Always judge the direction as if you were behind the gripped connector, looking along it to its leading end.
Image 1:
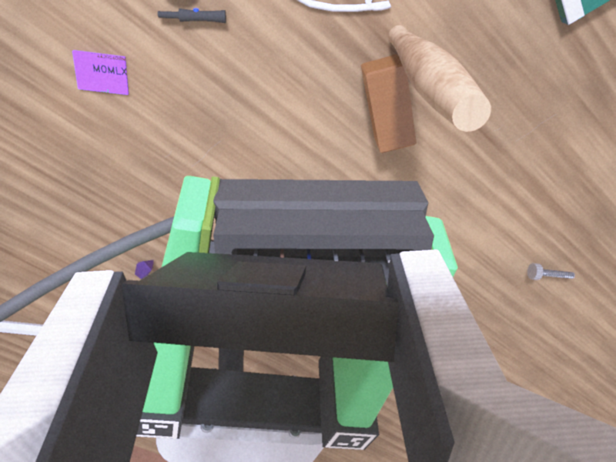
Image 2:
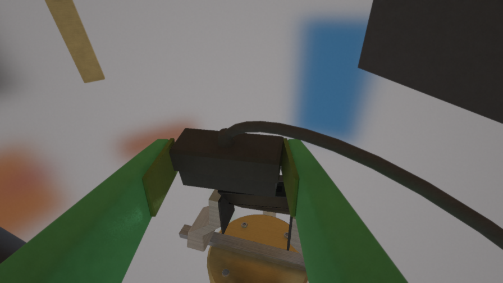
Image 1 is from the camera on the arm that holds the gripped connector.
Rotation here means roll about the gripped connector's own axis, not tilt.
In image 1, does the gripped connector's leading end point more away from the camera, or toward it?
Away
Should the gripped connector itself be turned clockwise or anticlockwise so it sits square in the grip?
Anticlockwise
